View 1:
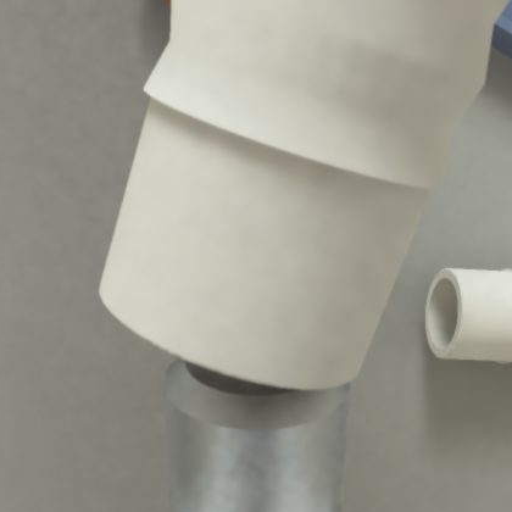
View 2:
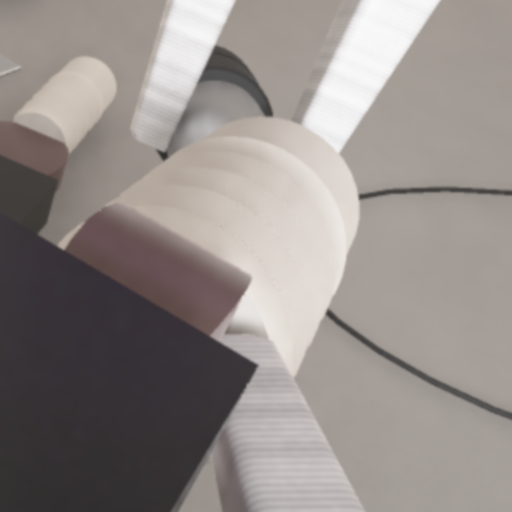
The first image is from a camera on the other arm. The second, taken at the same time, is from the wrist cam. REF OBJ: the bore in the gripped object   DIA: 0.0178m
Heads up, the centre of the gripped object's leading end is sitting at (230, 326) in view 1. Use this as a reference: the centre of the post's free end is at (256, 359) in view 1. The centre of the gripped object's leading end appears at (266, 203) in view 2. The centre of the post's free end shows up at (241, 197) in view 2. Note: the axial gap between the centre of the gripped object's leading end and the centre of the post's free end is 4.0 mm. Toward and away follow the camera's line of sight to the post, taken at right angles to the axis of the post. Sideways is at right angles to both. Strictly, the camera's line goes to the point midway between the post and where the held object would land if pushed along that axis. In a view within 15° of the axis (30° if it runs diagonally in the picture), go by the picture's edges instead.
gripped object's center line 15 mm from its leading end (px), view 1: (288, 151)
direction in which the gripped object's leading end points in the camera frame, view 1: [-0.29, 0.89, 0.34]
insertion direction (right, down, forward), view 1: [0.02, 0.88, 0.47]
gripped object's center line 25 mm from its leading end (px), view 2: (217, 261)
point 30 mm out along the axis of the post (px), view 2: (274, 278)
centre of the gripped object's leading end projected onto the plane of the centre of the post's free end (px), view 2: (262, 194)
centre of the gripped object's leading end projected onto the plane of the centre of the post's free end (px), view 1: (230, 367)

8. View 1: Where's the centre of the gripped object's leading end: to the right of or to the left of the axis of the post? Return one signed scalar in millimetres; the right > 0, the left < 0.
-2

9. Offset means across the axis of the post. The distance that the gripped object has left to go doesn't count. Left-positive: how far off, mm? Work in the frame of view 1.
2 mm

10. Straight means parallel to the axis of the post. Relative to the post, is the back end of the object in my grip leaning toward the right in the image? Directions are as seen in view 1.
Yes

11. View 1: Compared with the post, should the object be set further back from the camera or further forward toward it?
Further back

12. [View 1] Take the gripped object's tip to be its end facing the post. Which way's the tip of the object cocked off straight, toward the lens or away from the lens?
Toward

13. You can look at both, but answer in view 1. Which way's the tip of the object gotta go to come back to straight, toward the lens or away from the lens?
Away

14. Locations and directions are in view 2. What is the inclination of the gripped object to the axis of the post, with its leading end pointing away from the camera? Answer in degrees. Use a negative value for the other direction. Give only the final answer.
9
